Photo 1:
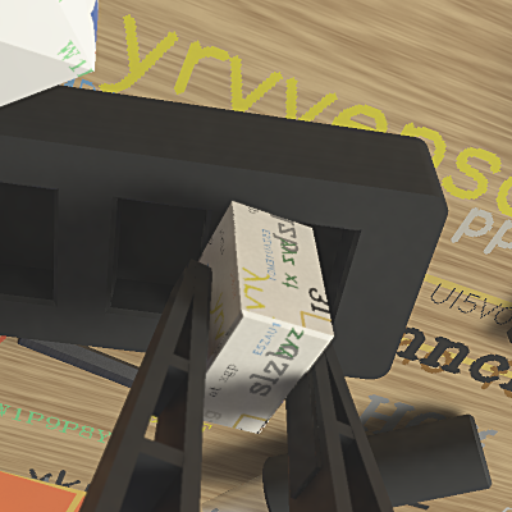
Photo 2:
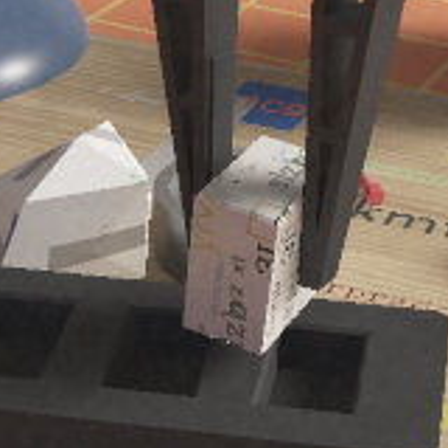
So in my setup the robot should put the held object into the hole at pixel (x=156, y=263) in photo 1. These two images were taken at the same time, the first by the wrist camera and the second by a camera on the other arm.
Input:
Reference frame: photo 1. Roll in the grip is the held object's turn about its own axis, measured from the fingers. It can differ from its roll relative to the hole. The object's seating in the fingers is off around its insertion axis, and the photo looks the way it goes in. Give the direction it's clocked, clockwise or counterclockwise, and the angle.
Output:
counterclockwise, 3°

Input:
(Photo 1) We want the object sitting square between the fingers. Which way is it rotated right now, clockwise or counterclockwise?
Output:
Right now it's rotated counterclockwise, by 3°.

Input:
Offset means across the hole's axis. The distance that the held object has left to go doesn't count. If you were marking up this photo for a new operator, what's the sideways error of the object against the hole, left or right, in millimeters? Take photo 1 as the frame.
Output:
Right, 15.6 mm

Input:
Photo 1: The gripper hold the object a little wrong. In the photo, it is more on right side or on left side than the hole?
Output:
Right side

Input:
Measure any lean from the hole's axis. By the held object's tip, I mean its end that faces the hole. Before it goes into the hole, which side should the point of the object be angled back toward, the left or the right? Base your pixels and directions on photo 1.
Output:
It should be angled back toward the right.

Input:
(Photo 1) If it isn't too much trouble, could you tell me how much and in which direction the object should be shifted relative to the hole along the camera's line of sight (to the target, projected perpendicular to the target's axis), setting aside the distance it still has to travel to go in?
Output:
6.7 mm away from the camera

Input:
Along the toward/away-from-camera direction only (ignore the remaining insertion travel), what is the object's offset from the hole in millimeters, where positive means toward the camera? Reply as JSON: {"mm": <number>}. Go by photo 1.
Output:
{"mm": 6.7}

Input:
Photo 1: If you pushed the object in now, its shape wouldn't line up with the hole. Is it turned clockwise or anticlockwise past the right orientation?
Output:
It's turned clockwise past it.

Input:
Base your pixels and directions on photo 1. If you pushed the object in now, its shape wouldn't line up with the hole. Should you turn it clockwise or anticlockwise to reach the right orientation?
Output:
Turn it anticlockwise.

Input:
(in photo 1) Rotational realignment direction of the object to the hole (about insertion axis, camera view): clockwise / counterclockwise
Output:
counterclockwise

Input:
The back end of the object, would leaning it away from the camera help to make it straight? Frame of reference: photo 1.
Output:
No

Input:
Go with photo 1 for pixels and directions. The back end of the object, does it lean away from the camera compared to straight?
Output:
Yes
